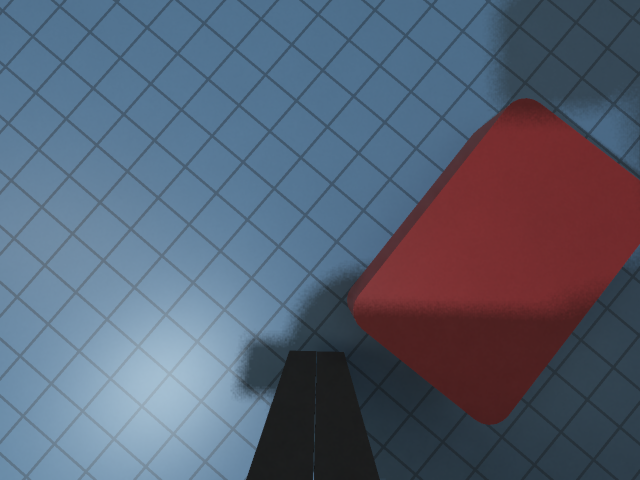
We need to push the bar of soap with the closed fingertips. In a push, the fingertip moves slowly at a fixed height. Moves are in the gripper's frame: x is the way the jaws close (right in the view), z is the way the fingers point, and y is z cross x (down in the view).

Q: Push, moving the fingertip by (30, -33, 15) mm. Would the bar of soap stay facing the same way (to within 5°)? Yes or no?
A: No

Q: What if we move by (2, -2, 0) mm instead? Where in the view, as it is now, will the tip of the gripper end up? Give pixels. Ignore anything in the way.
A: (322, 357)
